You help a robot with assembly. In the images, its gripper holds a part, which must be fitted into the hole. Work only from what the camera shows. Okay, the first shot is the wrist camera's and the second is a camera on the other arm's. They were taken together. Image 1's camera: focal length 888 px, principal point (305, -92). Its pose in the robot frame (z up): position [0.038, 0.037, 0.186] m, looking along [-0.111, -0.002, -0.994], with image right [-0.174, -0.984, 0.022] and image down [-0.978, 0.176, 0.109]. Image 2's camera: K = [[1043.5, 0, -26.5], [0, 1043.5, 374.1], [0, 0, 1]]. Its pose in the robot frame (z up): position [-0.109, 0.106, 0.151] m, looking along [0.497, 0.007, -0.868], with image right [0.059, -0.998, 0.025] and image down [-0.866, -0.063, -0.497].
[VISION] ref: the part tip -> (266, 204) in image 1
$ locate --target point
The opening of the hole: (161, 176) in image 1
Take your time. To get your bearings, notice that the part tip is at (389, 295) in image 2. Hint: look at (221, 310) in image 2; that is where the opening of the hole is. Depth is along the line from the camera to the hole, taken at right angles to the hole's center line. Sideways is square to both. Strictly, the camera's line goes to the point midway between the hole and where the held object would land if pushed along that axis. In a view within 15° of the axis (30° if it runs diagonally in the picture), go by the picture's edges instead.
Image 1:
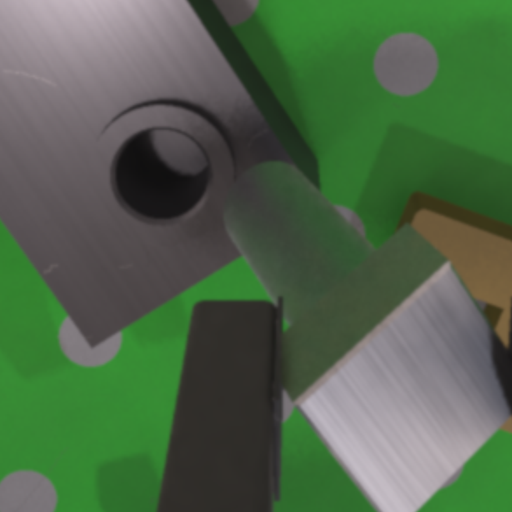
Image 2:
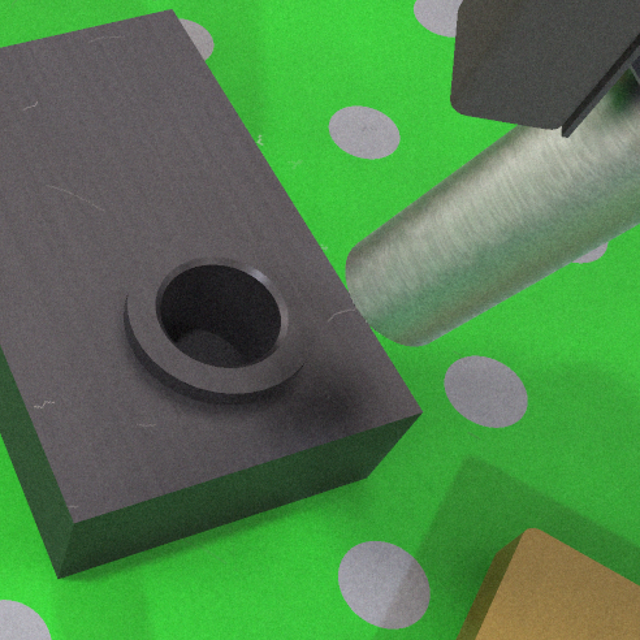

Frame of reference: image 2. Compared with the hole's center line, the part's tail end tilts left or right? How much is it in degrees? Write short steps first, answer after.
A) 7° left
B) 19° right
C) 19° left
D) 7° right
Tip at (389, 295)
30 mm back along its center line: (583, 168)
If it were straight, that would be at (492, 138)
The difference has a component of 98.7 px right
At about 9.87 px/mm, that's 98.7 / 9.87 = 10.0 mm
Its tail end leans asin(10.0 / 30) = 19° that way, so its tip points left
So: B
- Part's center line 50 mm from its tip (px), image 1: (401, 371)
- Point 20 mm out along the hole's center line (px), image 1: (144, 226)
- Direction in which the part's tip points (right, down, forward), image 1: [-0.37, -0.10, 0.92]
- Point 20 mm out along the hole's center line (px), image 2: (258, 224)
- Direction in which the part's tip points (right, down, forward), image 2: [-0.36, 0.39, 0.85]
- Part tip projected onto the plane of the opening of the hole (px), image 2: (359, 340)
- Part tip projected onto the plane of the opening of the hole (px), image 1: (267, 176)

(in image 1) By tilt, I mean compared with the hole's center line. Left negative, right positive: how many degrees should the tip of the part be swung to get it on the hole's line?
20°

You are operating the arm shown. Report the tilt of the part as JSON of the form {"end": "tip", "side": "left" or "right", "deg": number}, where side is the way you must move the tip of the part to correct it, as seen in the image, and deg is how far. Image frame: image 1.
{"end": "tip", "side": "right", "deg": 20}
